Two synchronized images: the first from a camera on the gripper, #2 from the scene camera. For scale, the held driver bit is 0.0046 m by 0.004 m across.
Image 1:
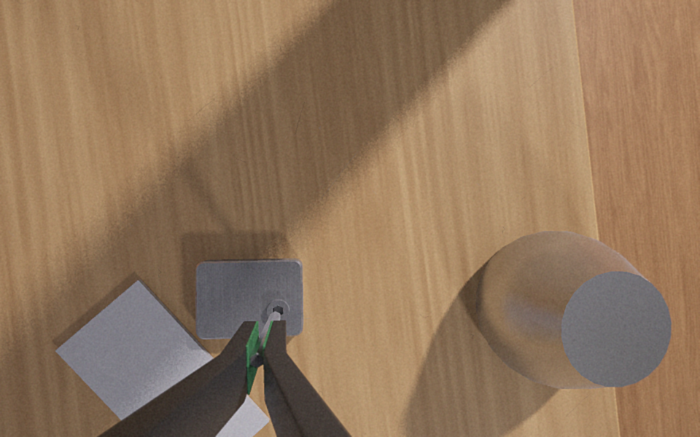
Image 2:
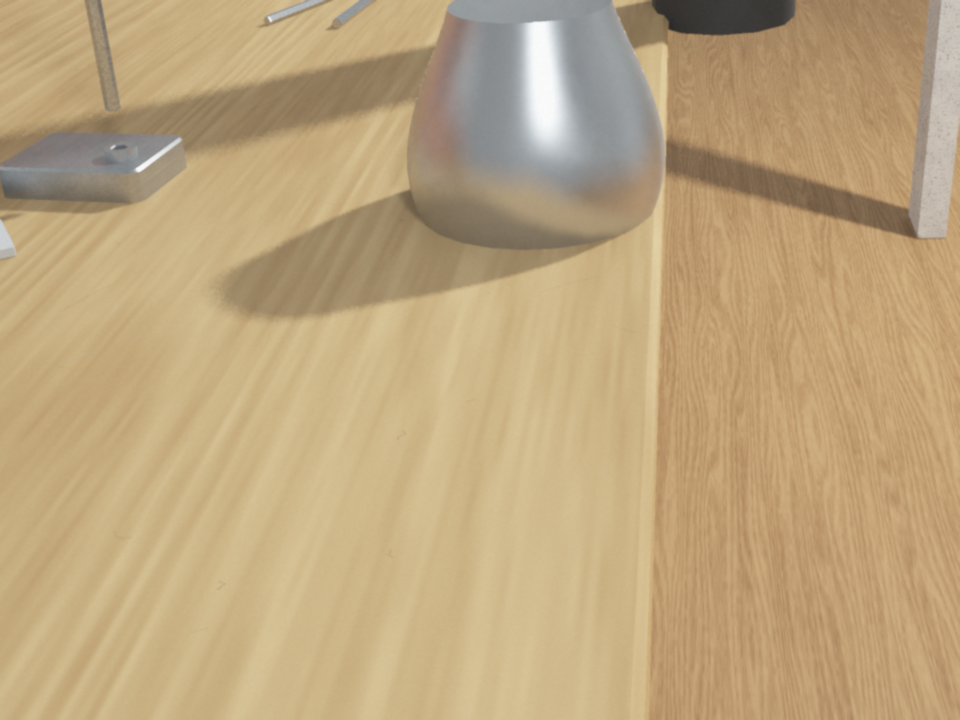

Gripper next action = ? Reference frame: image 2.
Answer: It's lined up and straight, so guide it straight in.
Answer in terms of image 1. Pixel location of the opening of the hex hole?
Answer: x=277, y=311
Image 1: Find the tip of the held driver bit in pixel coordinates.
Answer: x=275, y=316
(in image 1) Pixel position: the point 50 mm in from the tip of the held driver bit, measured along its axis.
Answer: x=260, y=352
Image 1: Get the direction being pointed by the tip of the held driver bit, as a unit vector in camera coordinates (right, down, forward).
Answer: [-0.09, -0.01, 1.00]
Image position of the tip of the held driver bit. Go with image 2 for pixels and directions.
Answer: x=113, y=109
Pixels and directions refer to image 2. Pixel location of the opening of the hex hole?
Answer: x=119, y=147
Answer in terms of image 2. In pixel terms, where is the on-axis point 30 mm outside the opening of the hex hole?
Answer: x=101, y=48
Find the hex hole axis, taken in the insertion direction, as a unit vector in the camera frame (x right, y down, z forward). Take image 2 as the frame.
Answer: [0.06, 0.89, 0.46]
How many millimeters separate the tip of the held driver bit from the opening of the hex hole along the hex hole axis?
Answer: 11.6 mm
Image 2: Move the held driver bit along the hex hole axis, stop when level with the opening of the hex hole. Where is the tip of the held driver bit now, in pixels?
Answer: x=120, y=146
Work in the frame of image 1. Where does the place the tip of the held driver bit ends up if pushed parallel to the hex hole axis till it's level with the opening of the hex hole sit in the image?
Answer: x=277, y=310
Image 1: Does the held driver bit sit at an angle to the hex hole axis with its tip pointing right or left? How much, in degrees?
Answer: Left, 0.2 degrees
